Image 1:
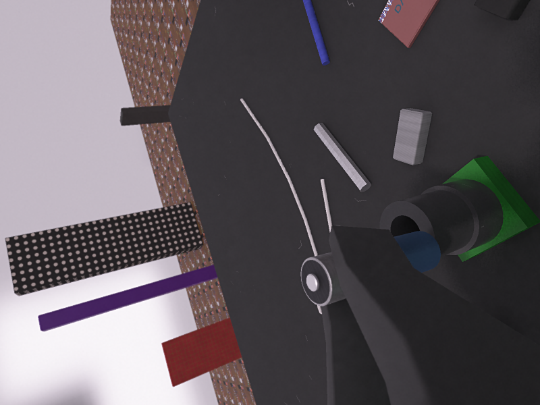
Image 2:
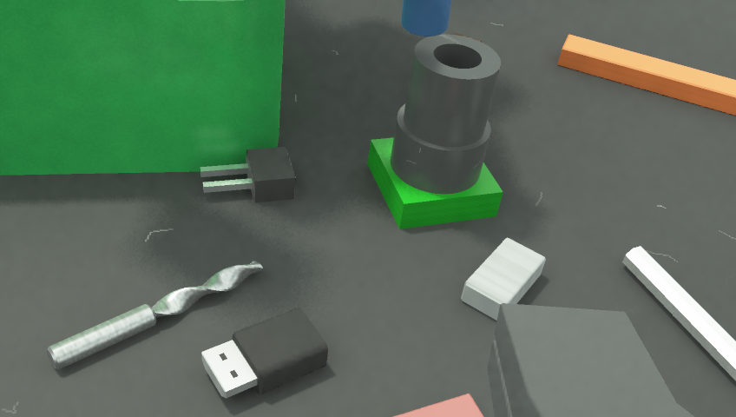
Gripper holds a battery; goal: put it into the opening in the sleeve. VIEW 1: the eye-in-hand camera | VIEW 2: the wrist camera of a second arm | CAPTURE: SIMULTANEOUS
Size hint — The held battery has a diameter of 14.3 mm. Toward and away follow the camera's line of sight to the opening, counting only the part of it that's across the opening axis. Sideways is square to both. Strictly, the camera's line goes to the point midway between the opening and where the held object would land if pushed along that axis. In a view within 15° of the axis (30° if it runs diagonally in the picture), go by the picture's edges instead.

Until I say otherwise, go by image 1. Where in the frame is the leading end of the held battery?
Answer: (423, 250)

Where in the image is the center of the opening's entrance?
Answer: (405, 233)

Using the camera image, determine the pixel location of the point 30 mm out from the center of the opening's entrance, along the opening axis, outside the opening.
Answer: (348, 252)

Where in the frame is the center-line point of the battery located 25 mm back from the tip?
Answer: (374, 264)

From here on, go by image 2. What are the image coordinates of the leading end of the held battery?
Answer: (424, 24)

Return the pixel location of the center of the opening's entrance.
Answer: (457, 56)

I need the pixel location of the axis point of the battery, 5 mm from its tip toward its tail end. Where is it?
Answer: (426, 10)

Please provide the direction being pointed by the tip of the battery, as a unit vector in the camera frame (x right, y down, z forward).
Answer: [-0.06, 0.72, 0.69]

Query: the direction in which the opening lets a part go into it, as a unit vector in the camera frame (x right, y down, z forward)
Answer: [-0.11, 0.76, 0.64]

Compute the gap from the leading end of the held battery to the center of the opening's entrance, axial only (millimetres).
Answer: 5.7

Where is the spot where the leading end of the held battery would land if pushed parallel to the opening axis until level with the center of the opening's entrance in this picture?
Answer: (421, 41)

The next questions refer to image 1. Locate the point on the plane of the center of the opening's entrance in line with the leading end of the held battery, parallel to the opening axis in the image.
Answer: (433, 246)

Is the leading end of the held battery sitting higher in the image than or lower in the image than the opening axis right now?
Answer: lower

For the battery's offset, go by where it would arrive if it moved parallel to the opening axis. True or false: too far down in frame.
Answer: True

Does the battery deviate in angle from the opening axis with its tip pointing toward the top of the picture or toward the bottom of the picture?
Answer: down

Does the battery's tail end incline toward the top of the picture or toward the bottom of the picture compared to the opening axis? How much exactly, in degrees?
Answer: 3° up

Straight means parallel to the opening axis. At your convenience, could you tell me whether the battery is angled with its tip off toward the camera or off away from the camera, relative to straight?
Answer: Away

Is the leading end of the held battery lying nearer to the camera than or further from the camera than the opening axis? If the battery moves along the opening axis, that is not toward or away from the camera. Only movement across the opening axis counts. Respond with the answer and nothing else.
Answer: nearer
